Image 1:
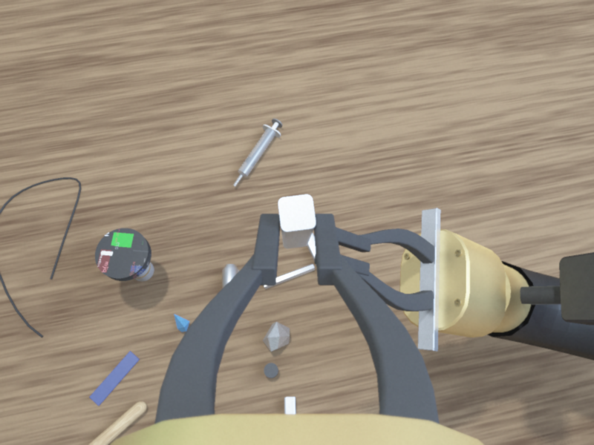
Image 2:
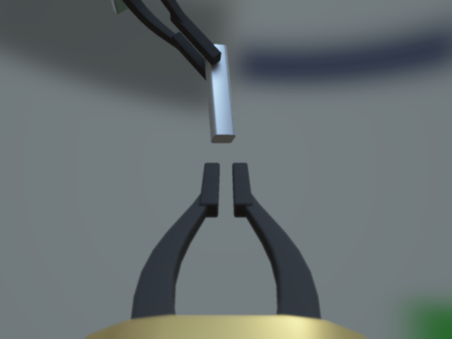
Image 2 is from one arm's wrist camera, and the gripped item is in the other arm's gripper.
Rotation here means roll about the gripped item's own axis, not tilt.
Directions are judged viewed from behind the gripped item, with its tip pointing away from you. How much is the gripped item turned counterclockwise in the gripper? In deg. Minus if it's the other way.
+7

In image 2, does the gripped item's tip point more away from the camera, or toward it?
toward

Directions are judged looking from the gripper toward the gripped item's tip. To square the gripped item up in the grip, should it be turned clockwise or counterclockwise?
clockwise

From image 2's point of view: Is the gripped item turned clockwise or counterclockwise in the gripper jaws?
clockwise

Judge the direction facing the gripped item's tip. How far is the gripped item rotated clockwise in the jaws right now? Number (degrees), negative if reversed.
+7
